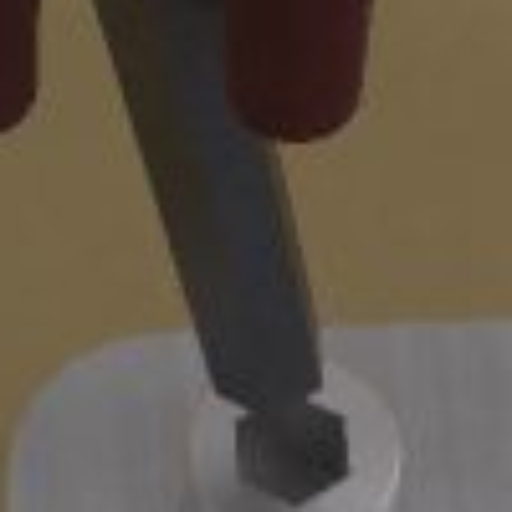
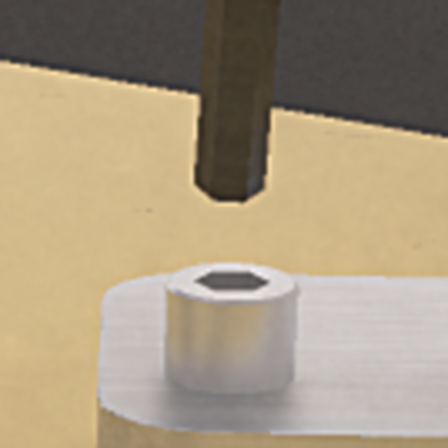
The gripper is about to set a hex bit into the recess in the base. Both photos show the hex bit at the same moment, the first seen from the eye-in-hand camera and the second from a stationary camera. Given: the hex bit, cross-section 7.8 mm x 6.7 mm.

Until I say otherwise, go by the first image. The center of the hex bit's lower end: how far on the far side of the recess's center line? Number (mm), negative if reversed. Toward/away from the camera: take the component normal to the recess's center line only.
0.5

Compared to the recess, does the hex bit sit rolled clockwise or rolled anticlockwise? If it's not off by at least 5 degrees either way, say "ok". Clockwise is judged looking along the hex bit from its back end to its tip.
ok

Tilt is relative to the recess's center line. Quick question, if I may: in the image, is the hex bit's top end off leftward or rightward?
It is off 8° leftward.

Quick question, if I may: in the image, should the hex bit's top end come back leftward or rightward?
It should come back 8° rightward.

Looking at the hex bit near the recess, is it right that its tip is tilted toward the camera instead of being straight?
No

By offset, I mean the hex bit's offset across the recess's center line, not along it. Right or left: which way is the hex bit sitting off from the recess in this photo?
left

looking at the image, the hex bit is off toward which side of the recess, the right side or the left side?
the left side
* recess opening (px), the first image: x=291, y=448
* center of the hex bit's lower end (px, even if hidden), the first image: x=268, y=366
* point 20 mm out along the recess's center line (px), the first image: x=306, y=305
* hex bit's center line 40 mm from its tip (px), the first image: x=183, y=49
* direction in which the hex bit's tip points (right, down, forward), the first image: [0.17, 0.51, 0.84]
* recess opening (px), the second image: x=232, y=281
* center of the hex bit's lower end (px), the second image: x=229, y=190
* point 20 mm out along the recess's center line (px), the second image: x=238, y=101
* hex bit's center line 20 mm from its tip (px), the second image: x=242, y=16
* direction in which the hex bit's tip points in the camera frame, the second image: [-0.08, 0.93, 0.36]
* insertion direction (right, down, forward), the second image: [-0.04, 0.98, 0.21]
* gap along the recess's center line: 10.6 mm
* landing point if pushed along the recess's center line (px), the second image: x=225, y=286
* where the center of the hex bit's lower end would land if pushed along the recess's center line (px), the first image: x=262, y=439
